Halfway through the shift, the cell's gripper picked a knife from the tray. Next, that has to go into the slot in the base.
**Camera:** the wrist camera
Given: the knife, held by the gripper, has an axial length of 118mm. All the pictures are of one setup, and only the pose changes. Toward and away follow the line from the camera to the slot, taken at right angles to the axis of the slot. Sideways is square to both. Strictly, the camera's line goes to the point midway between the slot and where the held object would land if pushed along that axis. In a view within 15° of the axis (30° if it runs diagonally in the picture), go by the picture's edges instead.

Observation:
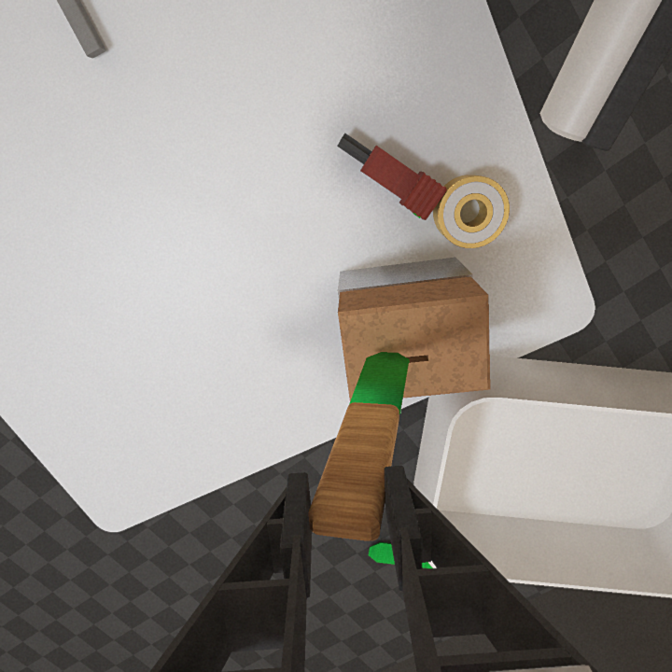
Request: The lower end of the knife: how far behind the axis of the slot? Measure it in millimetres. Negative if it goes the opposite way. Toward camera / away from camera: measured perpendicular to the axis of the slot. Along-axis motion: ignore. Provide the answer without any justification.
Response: -6
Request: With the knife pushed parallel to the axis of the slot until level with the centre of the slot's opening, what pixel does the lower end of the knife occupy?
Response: [389, 352]
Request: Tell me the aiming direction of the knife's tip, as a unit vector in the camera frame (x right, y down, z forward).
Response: [0.21, -0.37, 0.91]
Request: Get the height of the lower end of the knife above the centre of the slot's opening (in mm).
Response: 1 mm

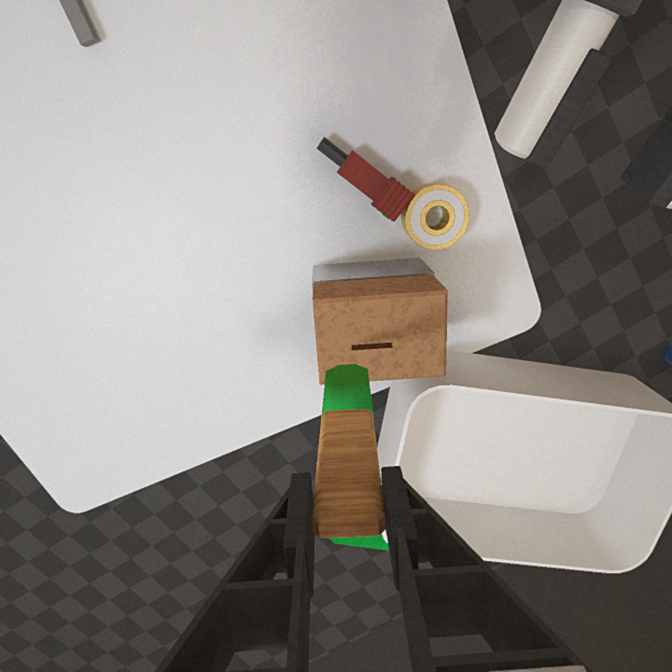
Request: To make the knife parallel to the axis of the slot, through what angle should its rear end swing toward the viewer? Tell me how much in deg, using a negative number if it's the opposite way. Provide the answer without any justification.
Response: -3
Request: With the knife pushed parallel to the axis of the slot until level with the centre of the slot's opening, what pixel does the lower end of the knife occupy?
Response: [344, 348]
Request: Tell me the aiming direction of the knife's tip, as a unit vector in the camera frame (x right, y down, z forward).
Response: [0.02, -0.31, 0.95]
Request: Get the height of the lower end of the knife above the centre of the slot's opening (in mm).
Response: 22 mm

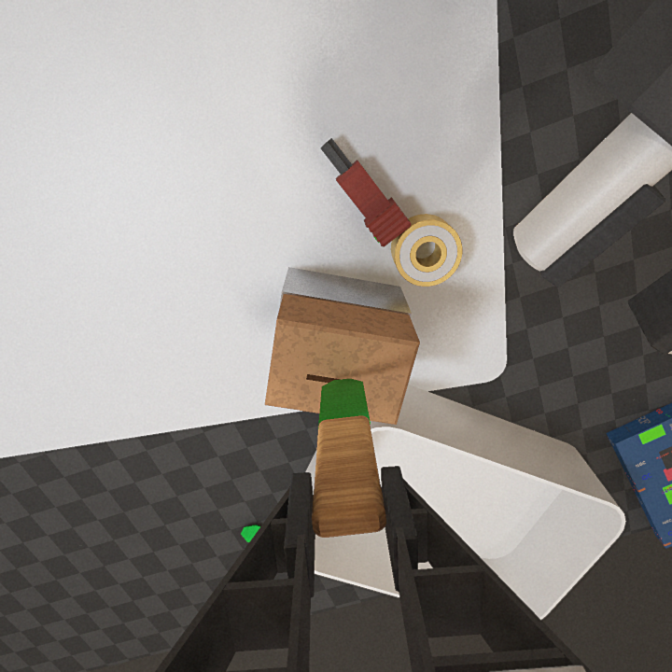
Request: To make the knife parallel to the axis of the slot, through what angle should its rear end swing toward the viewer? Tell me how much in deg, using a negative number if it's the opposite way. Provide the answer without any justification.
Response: -11
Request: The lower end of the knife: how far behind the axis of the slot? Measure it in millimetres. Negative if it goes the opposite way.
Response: -1
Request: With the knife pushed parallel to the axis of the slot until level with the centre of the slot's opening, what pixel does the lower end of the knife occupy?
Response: [342, 377]
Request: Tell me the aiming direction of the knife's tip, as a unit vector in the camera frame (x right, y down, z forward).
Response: [0.00, -0.23, 0.97]
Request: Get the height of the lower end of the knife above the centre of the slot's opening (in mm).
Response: 2 mm

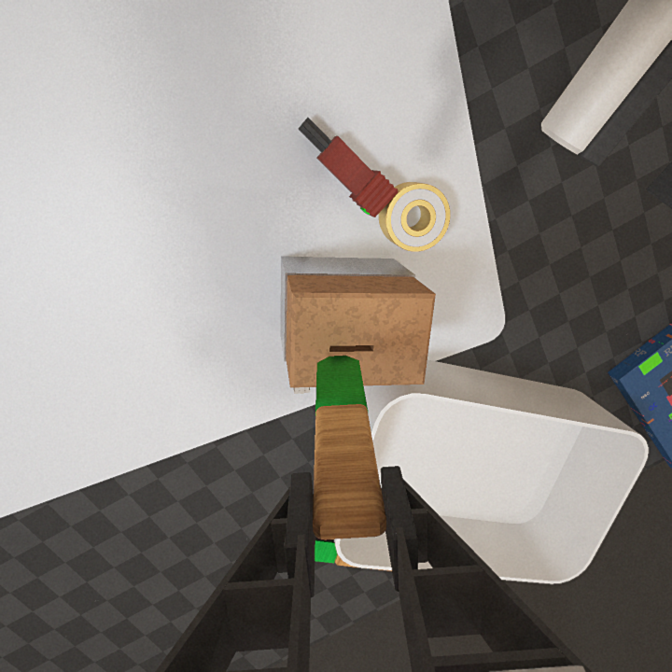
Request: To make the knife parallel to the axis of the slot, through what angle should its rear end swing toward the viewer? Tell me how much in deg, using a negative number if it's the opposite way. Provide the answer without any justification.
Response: -3
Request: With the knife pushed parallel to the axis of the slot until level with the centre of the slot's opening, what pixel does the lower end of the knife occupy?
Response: [336, 354]
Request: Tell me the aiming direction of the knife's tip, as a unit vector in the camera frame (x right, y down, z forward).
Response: [-0.02, -0.35, 0.94]
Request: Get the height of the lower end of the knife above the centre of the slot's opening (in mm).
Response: 2 mm

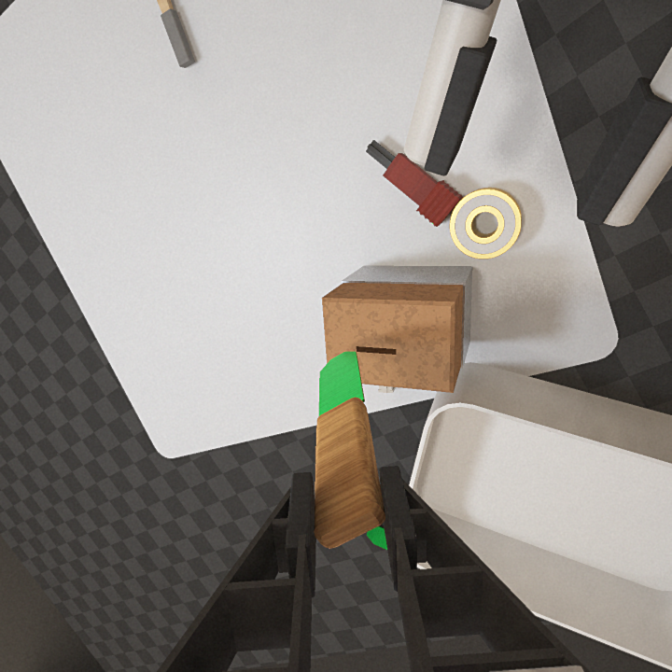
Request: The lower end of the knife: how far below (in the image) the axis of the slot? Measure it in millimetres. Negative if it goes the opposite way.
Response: -6
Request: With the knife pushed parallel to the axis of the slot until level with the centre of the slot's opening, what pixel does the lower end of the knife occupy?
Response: [354, 337]
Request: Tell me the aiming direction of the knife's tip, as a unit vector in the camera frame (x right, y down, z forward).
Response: [-0.02, -0.35, 0.94]
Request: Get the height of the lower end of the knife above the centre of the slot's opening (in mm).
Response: 27 mm

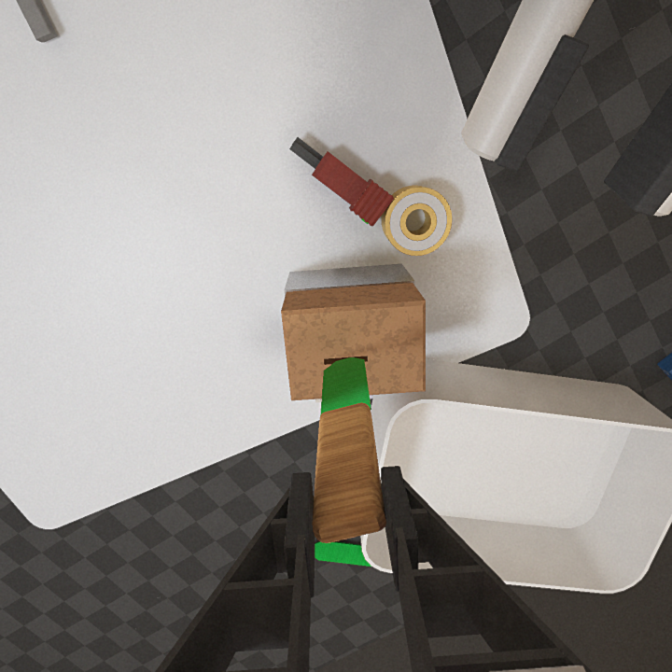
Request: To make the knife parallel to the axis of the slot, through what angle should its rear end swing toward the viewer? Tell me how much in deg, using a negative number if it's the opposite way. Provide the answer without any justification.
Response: -1
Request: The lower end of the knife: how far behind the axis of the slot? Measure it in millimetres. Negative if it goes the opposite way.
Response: -3
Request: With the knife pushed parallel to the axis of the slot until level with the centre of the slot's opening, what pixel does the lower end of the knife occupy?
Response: [343, 355]
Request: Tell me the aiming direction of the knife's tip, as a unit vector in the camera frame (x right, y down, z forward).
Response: [0.00, -0.33, 0.94]
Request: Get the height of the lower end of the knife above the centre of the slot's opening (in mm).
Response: 5 mm

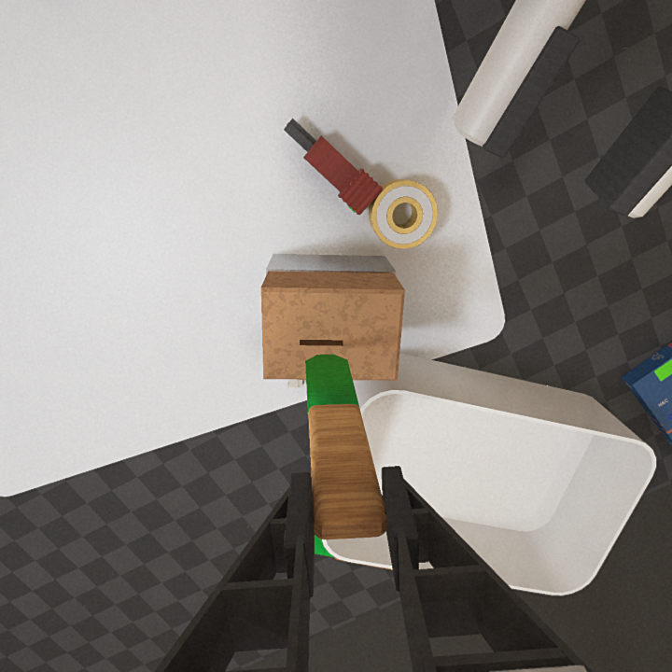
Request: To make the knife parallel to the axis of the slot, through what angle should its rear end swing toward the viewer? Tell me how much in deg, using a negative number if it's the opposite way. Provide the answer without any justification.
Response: 0
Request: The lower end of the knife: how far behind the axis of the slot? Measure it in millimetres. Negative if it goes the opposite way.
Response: +3
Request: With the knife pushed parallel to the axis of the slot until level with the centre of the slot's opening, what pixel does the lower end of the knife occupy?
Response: [325, 347]
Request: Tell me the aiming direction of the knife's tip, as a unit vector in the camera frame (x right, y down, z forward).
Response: [-0.08, -0.36, 0.93]
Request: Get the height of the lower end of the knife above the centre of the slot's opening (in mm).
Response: 10 mm

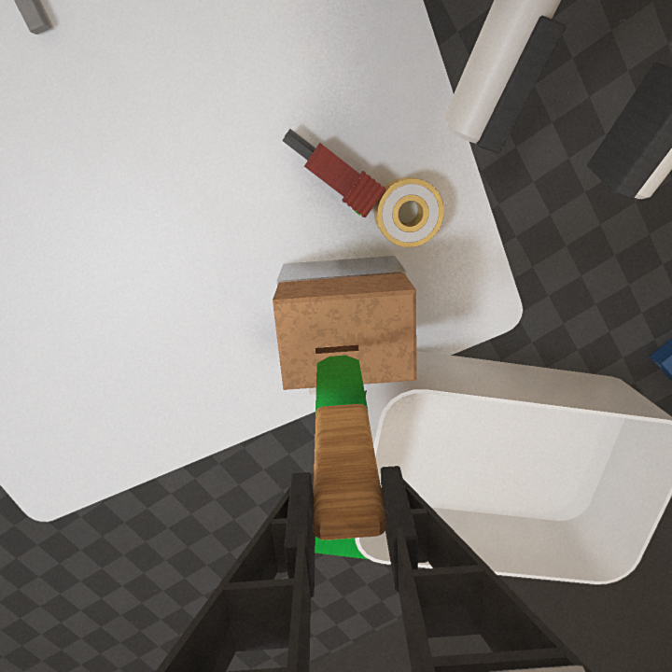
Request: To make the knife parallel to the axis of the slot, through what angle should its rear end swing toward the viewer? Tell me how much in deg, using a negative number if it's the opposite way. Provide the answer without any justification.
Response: 0
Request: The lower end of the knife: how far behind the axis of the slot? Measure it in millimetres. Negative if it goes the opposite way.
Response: 0
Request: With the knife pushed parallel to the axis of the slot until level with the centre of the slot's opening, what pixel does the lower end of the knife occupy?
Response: [337, 349]
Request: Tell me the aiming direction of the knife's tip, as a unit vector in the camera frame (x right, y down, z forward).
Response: [-0.02, -0.35, 0.94]
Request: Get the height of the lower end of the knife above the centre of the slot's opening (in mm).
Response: 9 mm
